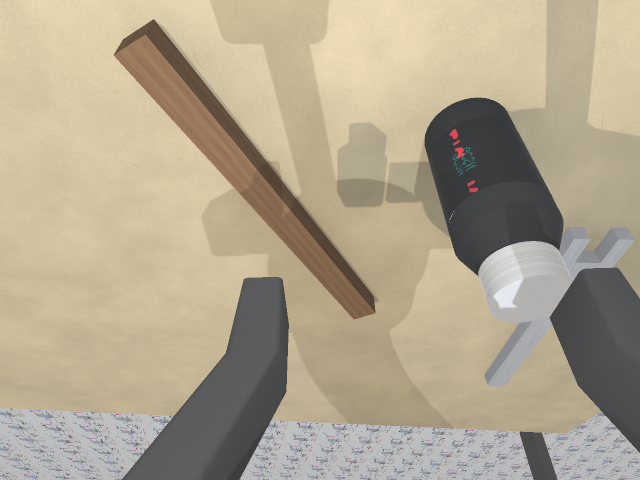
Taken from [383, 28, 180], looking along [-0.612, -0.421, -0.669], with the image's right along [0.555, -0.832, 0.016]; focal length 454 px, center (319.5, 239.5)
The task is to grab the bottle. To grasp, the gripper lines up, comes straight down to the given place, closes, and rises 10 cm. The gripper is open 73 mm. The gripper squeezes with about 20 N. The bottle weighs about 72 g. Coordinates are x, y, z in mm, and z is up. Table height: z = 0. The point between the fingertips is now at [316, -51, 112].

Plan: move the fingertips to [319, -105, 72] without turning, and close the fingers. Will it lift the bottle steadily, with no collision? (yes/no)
yes

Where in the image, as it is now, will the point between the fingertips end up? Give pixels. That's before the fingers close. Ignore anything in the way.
[519, 250]

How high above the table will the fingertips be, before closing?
72 mm

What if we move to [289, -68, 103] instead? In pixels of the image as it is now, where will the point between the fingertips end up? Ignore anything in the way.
[399, 332]

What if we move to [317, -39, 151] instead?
[416, 447]

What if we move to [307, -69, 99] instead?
[438, 296]

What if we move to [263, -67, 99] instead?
[351, 354]

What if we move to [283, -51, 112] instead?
[349, 351]

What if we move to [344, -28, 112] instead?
[437, 196]

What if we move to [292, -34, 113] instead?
[320, 325]

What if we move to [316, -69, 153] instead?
[517, 479]
